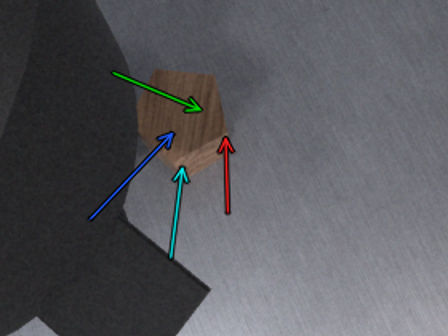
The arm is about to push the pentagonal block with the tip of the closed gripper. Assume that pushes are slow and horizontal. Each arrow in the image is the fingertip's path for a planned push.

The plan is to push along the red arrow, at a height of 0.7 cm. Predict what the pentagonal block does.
It slides, and turns counterclockwise by about 20° (seen from above).
